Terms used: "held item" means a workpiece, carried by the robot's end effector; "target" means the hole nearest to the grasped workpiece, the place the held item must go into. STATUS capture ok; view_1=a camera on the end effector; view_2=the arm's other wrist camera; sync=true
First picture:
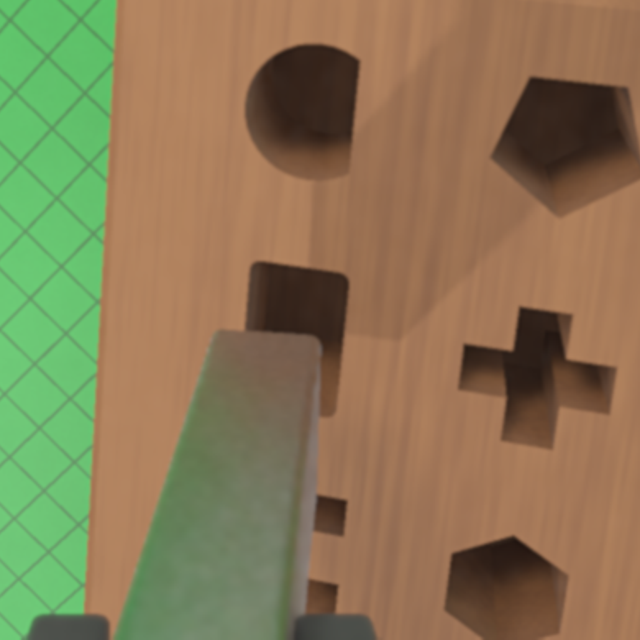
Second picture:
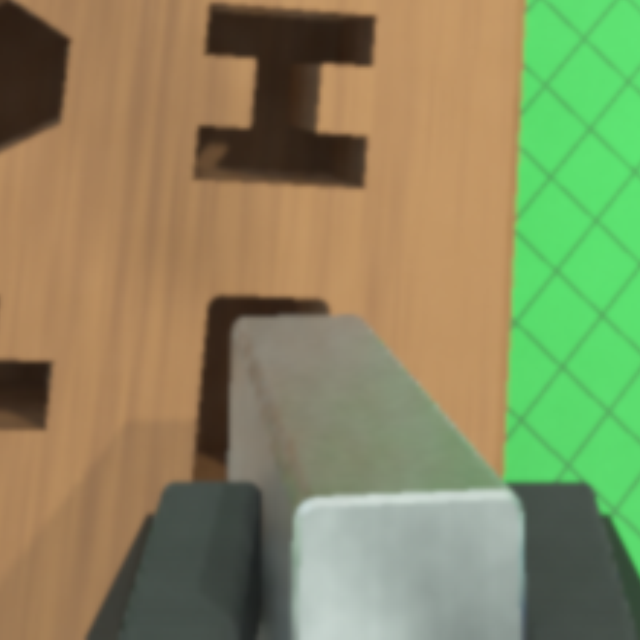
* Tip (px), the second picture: (297, 430)
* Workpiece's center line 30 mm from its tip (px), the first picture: (232, 573)
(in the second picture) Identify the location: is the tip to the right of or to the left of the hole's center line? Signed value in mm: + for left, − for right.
-1.0
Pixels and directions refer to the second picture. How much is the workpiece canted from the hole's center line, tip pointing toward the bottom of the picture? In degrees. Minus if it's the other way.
0
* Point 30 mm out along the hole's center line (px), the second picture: (309, 481)
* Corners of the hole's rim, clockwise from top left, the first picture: (250, 258), (350, 273), (335, 419), (238, 402)
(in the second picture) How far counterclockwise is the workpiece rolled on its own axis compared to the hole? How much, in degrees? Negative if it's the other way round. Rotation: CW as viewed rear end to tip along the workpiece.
4
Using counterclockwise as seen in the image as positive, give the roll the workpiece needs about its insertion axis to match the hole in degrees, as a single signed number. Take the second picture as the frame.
-4
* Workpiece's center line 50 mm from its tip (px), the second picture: (381, 630)
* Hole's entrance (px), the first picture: (293, 339)
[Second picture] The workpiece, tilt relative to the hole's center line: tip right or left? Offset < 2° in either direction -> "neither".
Right
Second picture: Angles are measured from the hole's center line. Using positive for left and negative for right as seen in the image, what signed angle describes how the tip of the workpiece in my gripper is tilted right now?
-3°
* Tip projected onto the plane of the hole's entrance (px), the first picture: (285, 346)
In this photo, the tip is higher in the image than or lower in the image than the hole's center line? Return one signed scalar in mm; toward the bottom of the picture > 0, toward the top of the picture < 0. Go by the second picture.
-1.1
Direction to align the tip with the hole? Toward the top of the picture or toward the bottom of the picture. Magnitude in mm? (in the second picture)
Down, 1.1 mm
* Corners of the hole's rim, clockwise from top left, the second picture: (208, 293), (332, 299), (316, 510), (188, 509)
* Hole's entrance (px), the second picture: (262, 401)
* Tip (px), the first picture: (265, 410)
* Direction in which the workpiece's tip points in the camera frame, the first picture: [0.15, -0.20, 0.97]
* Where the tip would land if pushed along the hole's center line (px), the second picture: (272, 390)
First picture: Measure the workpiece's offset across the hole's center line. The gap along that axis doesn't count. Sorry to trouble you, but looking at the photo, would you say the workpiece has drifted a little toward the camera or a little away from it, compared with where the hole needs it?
away
